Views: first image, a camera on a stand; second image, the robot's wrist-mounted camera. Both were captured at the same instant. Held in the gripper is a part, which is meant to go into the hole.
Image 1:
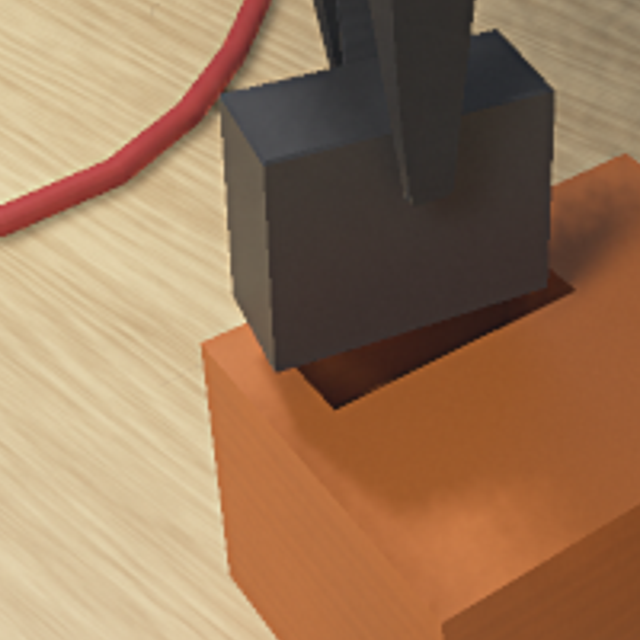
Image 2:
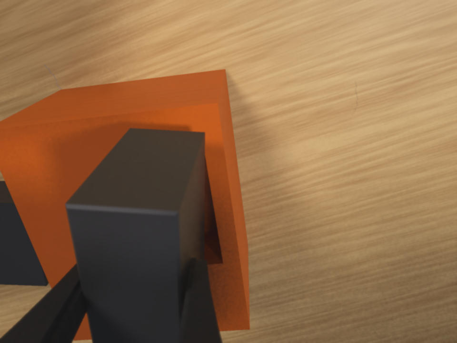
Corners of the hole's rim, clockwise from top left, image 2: [132, 143], [201, 135], [223, 263], [164, 268]
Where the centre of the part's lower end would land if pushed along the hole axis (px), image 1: [394, 332]
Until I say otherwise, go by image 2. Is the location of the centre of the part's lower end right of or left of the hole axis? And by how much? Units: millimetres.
3 mm left
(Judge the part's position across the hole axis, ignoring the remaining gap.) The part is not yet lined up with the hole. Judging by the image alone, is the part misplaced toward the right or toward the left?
Toward the left
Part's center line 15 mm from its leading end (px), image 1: [390, 209]
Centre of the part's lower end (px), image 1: [391, 293]
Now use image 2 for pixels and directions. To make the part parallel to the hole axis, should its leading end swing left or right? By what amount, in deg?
1 degree left
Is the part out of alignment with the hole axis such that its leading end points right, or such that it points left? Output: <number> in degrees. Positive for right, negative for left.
1
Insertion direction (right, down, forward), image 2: [0.03, -0.43, 0.90]
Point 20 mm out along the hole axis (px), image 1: [420, 204]
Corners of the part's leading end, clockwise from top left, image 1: [237, 299], [492, 224], [542, 288], [277, 373]
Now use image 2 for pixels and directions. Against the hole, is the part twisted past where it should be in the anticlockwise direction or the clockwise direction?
clockwise
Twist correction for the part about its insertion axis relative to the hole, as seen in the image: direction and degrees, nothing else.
counterclockwise 9°
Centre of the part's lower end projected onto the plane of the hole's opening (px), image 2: [175, 190]
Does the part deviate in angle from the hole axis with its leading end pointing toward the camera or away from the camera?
Toward
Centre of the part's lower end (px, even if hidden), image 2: [171, 203]
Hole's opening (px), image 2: [181, 208]
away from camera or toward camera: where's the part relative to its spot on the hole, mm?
toward camera, 5 mm
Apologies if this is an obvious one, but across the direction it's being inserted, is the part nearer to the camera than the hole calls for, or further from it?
nearer
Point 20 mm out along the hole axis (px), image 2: [168, 251]
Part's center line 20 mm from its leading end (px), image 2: [152, 252]
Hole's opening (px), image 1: [426, 314]
